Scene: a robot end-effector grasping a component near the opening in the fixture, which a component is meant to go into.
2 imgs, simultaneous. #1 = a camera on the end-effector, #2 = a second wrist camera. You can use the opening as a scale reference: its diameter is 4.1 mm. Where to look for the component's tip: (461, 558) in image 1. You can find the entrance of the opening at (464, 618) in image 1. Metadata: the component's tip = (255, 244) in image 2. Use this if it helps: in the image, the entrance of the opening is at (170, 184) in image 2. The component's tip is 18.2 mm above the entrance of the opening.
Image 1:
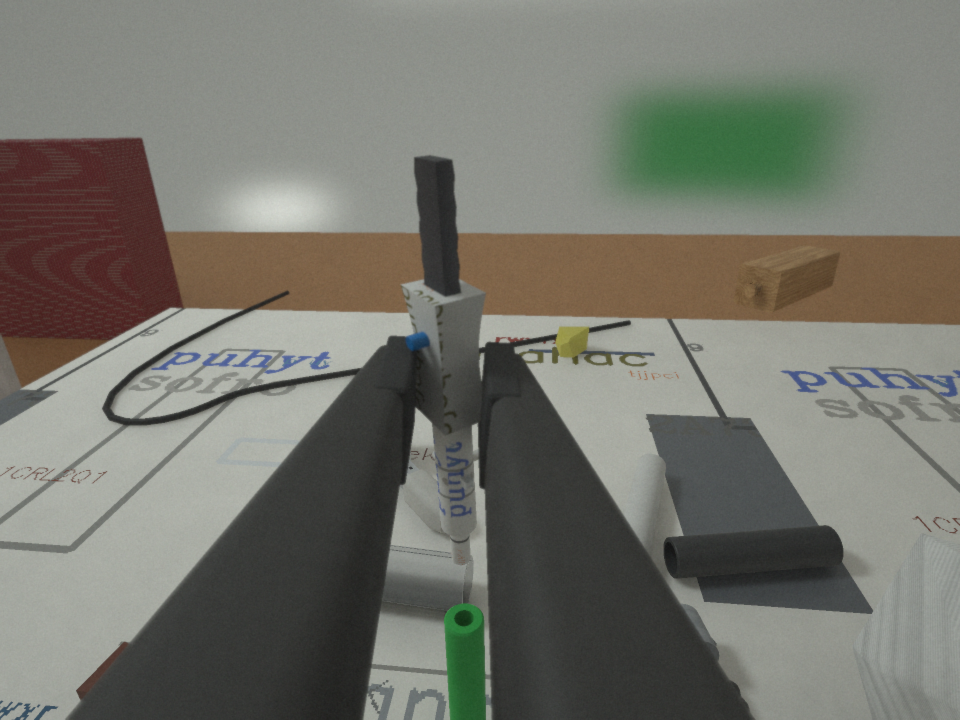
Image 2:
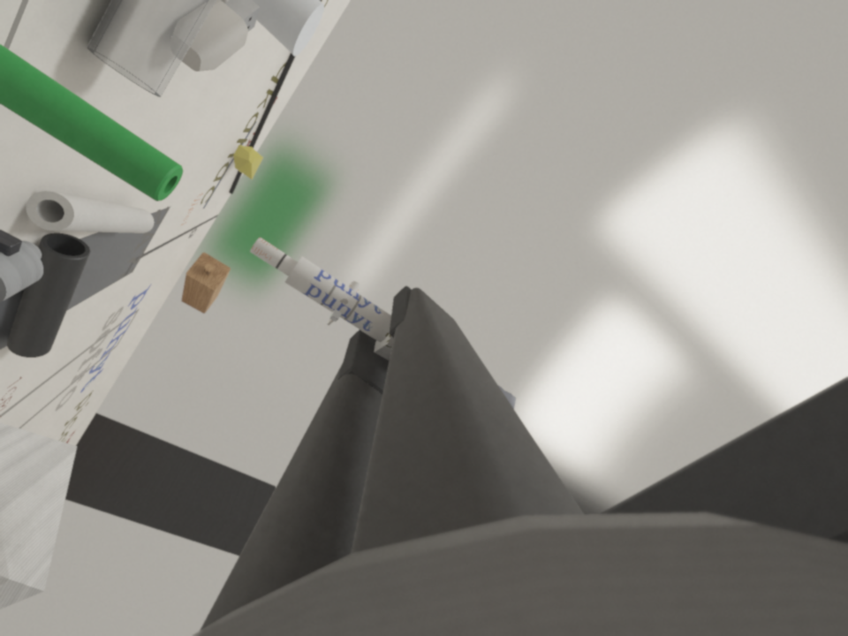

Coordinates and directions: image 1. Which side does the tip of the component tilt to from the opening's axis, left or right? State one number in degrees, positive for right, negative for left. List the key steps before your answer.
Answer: Tip at (461, 558)
50 mm back along its center line: (444, 319)
If it were straight, that would be at (451, 313)
The difference has a component of 7.5 px left
At about 6.46 px/mm, that's 7.5 / 6.46 = 1.2 mm
Its tail end leans asin(1.2 / 50) = 1° that way, so its tip points right
=> 1
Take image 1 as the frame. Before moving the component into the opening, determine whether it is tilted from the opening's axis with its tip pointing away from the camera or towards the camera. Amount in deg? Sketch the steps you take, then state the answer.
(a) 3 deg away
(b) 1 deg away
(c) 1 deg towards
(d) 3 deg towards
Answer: If it were straight, the component would be seen about 47° from end-on
It's seen about 44° from end-on
Its tail end leans 47 - 44 = 3° towards the camera, so its tip points away from the camera
=> a
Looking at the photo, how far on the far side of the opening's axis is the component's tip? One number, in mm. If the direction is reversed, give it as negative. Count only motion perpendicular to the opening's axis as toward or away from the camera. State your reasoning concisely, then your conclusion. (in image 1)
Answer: Image 1: tip at (461, 558), opening at (464, 618)
Image 2: tip at (255, 244), opening at (170, 184)
Let g be the gap along the axis, d the offset away from image 1's camera, and s the offset to the right in image 1
s ≈ 0.0 mm
In image 1 it looks 10.5 mm out along the axis: 0.66 g + 0.75 d = 10.5
In image 2 it looks 17.2 mm out along the axis: 0.97 g + 0.22 d + 0.12 s = 17.2
Solving: g = 18.2 mm, d = -2.0 mm
=> -2.0
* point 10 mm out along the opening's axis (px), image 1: (462, 582)
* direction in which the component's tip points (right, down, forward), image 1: [0.04, 0.89, 0.45]
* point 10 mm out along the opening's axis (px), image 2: (220, 216)
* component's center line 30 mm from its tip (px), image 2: (375, 322)
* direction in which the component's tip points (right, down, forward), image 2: [-0.78, -0.53, -0.32]
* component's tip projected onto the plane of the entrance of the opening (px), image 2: (165, 187)
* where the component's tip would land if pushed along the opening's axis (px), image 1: (464, 626)
